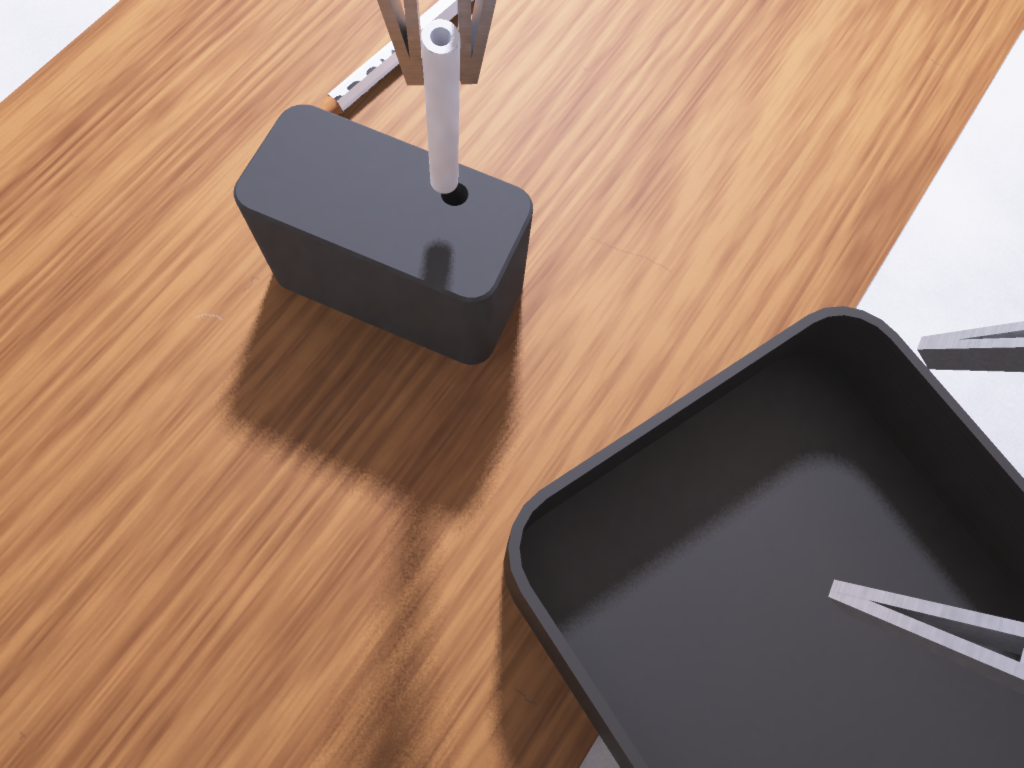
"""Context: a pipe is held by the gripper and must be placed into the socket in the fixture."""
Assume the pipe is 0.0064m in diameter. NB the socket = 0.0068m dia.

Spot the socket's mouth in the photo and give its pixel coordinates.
[454, 194]

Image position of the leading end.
[444, 180]

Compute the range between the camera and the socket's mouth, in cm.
19.8 cm

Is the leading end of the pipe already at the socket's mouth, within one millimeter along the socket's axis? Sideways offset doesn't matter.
No

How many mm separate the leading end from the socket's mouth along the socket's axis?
11.6 mm

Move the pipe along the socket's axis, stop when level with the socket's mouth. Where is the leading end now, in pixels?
[445, 207]

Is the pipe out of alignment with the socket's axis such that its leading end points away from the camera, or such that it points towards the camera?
Away

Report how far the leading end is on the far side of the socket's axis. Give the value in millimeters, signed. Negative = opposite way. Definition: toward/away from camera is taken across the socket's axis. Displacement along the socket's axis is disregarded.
-3.8

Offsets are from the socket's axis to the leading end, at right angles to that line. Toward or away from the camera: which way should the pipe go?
Away from the camera

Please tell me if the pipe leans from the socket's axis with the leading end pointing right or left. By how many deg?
Left, 1°
